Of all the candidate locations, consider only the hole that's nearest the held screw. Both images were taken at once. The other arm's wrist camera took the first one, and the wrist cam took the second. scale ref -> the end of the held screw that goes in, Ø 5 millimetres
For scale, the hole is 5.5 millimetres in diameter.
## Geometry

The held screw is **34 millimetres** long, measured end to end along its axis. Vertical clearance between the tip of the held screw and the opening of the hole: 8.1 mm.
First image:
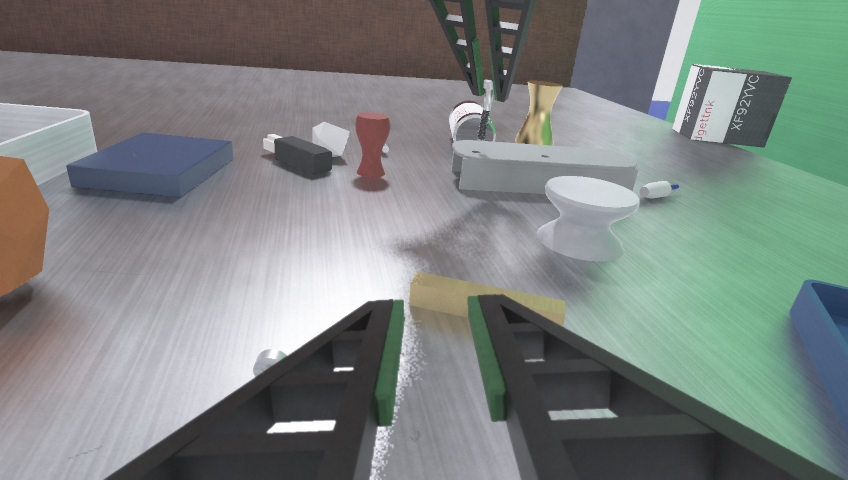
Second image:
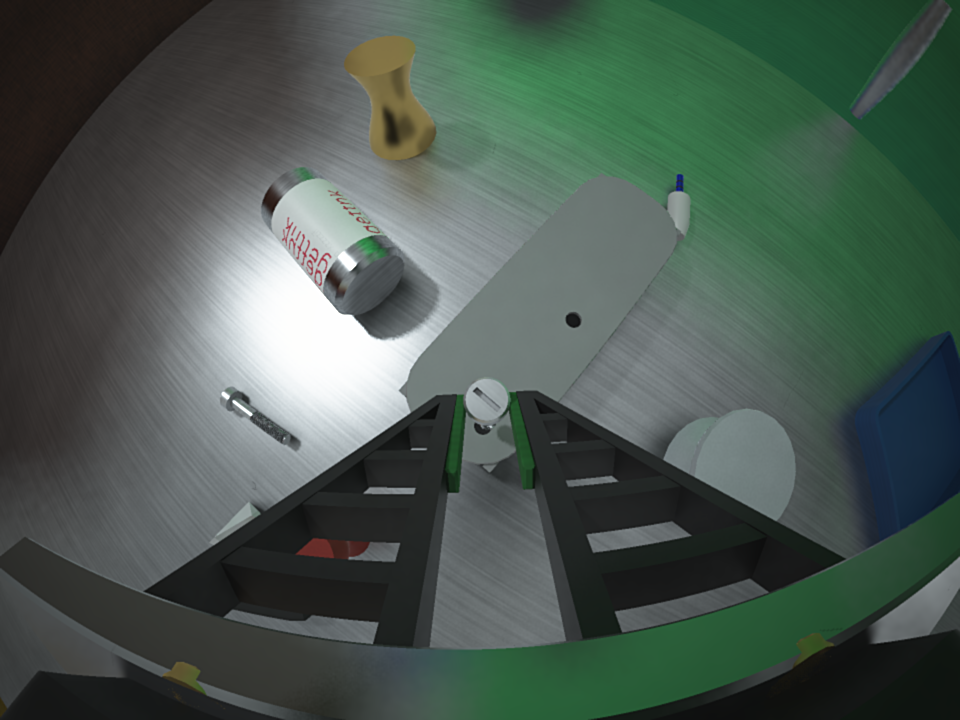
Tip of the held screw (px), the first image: (480, 139)
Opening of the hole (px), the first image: (476, 151)
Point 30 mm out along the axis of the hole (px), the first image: (482, 102)
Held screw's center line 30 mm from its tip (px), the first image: (490, 88)
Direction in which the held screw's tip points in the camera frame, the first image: [-0.14, 0.91, 0.40]
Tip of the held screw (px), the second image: (487, 421)
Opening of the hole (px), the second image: (482, 425)
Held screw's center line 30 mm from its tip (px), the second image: (487, 403)
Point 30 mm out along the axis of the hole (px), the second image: (478, 419)
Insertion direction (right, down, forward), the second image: [0.04, 0.24, 0.97]
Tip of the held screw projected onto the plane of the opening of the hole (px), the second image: (488, 423)
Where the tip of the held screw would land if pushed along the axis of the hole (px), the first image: (479, 152)

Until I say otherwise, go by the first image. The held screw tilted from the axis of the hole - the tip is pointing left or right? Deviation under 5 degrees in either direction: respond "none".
none

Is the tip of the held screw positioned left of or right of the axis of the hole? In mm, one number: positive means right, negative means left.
1.8

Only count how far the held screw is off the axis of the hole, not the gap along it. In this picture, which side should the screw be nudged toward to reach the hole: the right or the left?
It should be nudged toward the left.

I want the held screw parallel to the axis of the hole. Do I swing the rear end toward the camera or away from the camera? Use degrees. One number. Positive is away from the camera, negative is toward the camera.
-2.5

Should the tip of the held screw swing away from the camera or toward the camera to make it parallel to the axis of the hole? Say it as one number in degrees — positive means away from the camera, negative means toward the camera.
2.5
